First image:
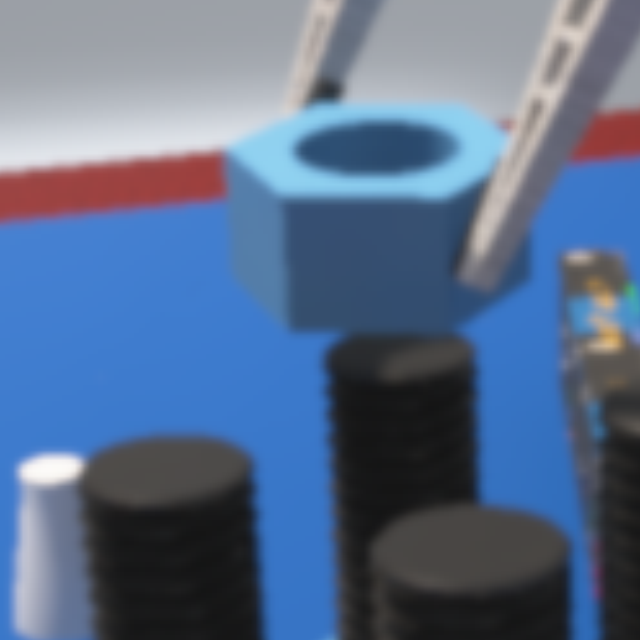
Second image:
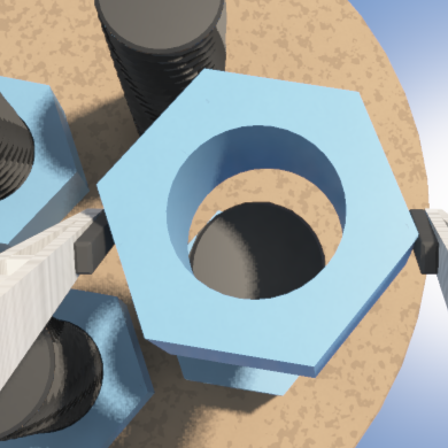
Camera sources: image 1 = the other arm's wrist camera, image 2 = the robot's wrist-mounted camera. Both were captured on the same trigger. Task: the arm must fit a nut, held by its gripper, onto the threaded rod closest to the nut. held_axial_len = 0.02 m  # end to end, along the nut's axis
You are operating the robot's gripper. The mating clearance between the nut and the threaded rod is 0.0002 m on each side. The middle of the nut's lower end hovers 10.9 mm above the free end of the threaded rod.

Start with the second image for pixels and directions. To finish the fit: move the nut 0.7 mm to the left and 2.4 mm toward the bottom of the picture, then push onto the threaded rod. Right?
No. Swing the nut's upper end 6° to the right and 3° toward the bottom of the picture, pivoting on its leading end. Then make that move, and push it straight on.
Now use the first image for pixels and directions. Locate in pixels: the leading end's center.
[380, 279]
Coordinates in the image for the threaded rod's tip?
[399, 348]
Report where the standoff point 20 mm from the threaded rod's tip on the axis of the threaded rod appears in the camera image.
[394, 217]
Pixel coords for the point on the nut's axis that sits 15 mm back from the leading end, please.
[378, 183]
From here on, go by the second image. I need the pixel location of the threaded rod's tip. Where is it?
[258, 267]
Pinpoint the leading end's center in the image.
[265, 242]
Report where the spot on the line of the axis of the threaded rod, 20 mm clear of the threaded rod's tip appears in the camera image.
[263, 248]
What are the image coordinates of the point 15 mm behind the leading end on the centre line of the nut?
[259, 219]
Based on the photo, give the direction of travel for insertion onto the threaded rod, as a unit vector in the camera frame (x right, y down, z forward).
[-0.10, 0.25, 0.96]
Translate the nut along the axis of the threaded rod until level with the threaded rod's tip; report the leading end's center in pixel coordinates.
[262, 253]
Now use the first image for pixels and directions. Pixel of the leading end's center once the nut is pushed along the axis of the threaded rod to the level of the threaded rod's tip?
[383, 350]
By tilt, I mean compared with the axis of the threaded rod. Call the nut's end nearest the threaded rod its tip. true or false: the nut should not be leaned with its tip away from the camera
true
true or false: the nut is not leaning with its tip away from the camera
false
